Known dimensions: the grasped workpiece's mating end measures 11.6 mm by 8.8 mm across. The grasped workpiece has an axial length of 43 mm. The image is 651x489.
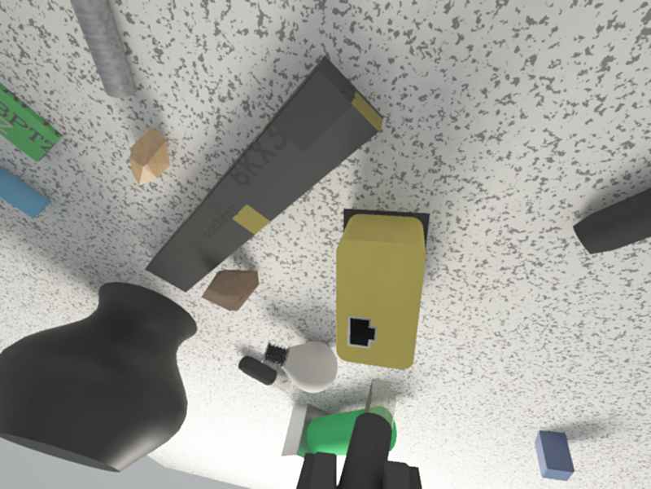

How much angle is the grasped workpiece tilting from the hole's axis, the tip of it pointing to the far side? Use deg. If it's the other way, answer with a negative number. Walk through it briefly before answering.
If it were straight, the grasped workpiece would be seen about 47° from end-on
It's seen about 47° from end-on
Its back end leans 47 - 47 = 0°
Answer: 0
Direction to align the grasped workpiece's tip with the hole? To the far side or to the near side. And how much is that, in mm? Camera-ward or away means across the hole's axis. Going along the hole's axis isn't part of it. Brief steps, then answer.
Tip at x=381, y=391, hole at x=359, y=332
Gap along the axis ≈ 10.2 mm
Pushed straight in, it lands at x=383, y=370
Its miss has a component of 33.2 px to the far side
Scale that way ≈ 2.12 px/mm
Offset = 33.2 / 2.12 = 15.7 mm
Answer: Near side, 15.7 mm
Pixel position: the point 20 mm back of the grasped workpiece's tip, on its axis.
x=370, y=442
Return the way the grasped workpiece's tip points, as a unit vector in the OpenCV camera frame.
[0.31, -0.39, 0.87]
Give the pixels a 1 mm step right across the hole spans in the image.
2.8
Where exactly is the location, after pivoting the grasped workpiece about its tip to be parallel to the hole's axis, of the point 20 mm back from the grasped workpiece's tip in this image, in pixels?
x=376, y=443
